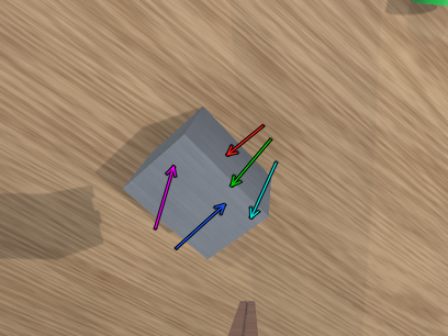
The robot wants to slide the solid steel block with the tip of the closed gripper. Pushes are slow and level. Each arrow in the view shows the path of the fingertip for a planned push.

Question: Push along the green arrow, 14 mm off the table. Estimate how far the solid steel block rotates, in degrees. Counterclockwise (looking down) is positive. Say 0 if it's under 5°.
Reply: -33
